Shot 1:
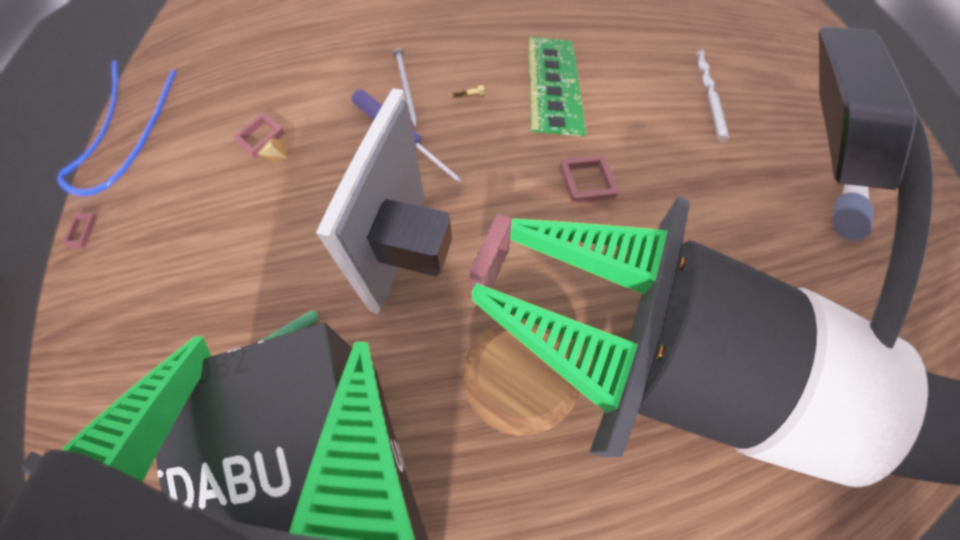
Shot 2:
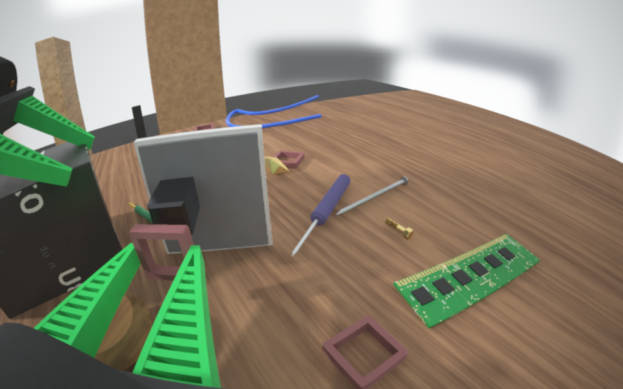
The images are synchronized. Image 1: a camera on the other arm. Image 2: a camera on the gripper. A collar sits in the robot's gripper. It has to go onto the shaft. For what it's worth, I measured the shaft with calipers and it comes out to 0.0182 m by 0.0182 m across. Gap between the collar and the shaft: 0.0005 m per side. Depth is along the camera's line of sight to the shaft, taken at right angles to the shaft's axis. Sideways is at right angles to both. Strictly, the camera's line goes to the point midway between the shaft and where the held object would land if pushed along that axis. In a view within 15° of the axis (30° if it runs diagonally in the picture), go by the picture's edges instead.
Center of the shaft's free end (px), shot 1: (445, 246)
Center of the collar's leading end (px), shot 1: (483, 256)
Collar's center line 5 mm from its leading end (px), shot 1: (496, 261)
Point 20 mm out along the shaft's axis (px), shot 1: (497, 258)
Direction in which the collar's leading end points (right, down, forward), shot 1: [-0.92, -0.36, 0.18]
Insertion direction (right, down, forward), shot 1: [-0.97, -0.23, 0.11]
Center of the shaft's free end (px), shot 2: (169, 221)
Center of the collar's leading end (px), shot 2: (168, 249)
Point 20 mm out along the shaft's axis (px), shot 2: (159, 249)
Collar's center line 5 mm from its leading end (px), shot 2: (164, 257)
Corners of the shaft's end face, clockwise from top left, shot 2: (149, 208), (181, 205), (188, 234), (158, 236)
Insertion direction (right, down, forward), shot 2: [-0.16, -0.49, 0.86]
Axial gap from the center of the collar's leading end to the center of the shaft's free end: 14 mm
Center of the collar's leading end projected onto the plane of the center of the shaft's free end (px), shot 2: (174, 229)
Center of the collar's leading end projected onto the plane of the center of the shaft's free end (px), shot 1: (447, 248)
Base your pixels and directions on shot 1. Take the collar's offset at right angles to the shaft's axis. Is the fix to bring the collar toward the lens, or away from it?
Toward the lens, 5 mm.
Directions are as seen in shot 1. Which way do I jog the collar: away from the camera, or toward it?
toward
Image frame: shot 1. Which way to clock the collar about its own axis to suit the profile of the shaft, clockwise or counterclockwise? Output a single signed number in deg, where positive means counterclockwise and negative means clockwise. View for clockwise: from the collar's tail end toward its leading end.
-0.1
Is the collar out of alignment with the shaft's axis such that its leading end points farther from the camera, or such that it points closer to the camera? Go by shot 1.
Farther
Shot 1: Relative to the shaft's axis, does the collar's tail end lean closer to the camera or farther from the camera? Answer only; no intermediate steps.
Closer
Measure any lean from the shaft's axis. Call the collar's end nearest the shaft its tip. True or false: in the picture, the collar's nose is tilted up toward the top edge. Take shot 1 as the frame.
True
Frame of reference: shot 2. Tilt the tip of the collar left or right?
Left
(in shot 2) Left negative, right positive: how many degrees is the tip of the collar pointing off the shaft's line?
7.9°
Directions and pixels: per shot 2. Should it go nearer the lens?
Yes
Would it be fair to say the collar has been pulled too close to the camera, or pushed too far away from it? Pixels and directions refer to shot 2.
pushed
